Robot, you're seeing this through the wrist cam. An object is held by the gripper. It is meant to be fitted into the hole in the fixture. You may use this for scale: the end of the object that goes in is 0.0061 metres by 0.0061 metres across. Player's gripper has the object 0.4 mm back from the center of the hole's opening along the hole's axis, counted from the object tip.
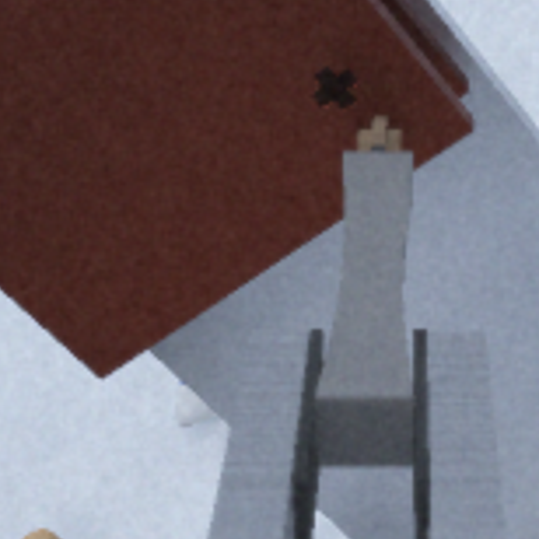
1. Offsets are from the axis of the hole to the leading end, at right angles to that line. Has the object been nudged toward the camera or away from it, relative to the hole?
Away from it
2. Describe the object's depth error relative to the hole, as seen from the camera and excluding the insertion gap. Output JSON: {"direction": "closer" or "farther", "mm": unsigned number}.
{"direction": "farther", "mm": 7}
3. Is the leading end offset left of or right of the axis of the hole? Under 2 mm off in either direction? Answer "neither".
Right
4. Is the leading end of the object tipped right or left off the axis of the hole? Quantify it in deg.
0°
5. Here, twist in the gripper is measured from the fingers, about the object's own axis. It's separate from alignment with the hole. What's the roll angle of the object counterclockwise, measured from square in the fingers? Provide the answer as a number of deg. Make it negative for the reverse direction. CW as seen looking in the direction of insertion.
0
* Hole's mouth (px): x=335, y=88
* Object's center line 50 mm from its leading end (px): x=370, y=333
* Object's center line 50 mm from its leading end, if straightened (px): x=370, y=333
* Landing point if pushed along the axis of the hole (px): x=380, y=134
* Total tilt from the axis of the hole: 0°
